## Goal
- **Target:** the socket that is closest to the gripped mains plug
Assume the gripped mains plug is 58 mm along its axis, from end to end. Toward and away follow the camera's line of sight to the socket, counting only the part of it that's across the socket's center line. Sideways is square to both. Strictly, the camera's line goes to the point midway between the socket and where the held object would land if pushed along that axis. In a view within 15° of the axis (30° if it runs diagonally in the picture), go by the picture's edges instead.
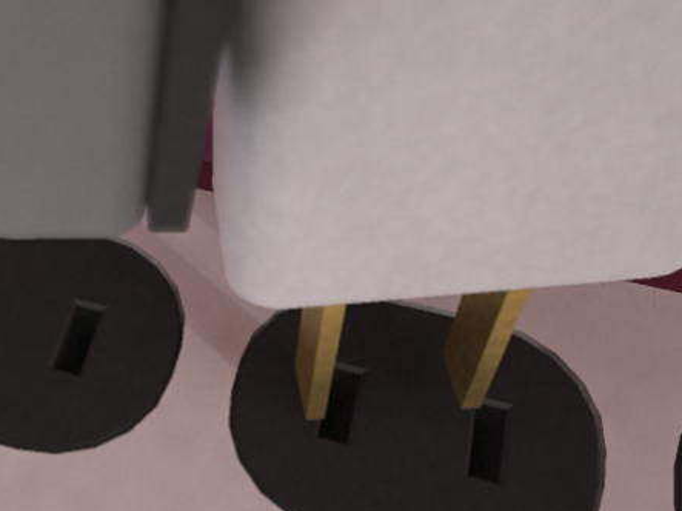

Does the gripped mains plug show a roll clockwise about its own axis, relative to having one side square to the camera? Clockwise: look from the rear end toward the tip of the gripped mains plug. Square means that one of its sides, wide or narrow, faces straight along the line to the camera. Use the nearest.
no
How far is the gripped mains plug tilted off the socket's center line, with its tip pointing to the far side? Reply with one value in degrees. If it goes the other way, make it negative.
-4
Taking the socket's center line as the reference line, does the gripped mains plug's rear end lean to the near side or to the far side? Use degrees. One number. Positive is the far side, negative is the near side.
4
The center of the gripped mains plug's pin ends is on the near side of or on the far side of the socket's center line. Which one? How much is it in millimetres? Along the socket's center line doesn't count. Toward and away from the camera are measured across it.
0.5 mm to the far side
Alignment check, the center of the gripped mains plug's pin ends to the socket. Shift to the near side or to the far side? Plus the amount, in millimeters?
0.5 mm to the near side
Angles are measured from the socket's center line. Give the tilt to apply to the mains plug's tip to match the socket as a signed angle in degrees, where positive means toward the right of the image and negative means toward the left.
-10°
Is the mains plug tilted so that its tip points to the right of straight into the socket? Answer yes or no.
yes
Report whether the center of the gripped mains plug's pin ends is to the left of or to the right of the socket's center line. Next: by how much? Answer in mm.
3.6 mm left
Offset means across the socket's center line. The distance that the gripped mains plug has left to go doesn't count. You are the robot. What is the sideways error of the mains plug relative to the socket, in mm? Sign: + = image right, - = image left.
-3.6 mm
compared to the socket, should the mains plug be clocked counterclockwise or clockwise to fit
clockwise
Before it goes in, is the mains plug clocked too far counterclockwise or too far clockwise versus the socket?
counterclockwise
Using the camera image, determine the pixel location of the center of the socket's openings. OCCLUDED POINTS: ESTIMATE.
(414, 420)
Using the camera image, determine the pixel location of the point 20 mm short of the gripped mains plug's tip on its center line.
(436, 194)
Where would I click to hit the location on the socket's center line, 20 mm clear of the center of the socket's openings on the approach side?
(520, 270)
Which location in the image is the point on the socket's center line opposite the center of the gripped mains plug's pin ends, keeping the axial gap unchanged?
(419, 413)
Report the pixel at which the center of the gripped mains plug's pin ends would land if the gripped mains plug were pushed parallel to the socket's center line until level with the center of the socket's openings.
(378, 395)
